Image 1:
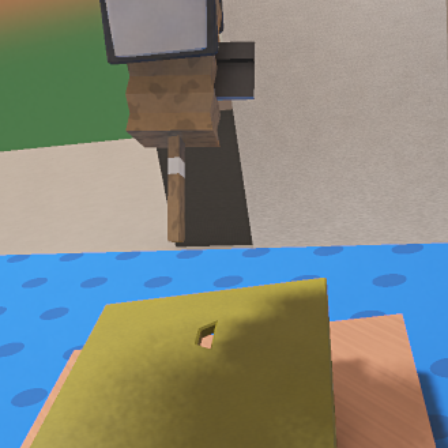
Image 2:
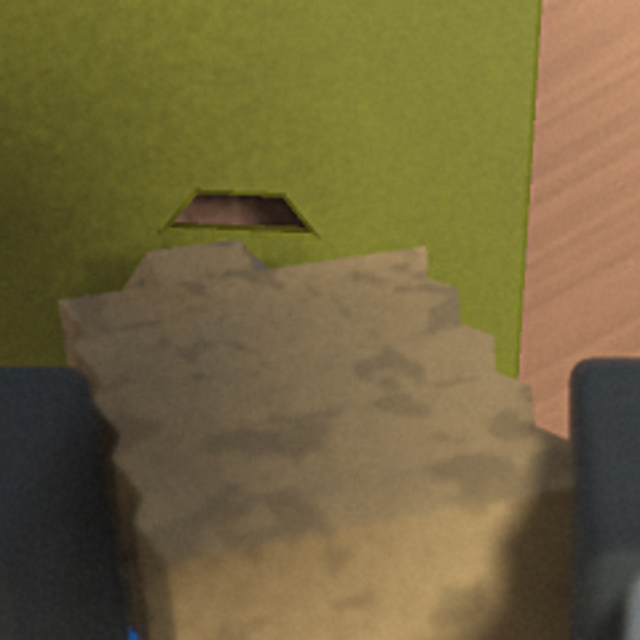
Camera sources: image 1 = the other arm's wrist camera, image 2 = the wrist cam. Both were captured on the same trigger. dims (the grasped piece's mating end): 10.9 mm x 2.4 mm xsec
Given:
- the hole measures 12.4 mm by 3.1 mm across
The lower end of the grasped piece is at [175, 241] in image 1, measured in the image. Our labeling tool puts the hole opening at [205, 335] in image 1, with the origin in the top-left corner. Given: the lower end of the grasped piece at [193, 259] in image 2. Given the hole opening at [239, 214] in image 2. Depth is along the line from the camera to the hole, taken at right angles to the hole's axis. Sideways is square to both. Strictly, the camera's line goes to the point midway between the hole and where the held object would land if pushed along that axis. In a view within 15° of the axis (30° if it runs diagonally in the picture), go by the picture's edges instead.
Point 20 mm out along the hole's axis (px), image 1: [189, 245]
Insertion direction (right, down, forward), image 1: [0.18, 0.86, 0.47]
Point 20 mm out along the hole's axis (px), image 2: [208, 285]
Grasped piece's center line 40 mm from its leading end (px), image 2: [339, 550]
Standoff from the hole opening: 21.5 mm
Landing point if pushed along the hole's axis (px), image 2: [228, 186]
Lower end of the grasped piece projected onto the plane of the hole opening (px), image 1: [194, 338]
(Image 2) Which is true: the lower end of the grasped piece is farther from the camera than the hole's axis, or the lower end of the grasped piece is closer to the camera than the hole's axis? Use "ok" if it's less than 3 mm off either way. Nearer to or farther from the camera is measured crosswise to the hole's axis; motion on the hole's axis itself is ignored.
ok
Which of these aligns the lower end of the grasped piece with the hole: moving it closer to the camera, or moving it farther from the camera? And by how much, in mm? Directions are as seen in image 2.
Farther, 1.8 mm
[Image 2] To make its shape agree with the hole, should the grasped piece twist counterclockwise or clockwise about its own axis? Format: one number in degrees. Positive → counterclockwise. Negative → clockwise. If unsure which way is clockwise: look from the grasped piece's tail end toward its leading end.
-4
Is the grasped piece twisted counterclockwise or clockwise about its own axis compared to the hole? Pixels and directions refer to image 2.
Counterclockwise
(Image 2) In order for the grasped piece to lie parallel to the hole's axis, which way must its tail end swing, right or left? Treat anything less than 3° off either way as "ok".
Left
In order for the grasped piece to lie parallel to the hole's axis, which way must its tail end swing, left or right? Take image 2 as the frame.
Left
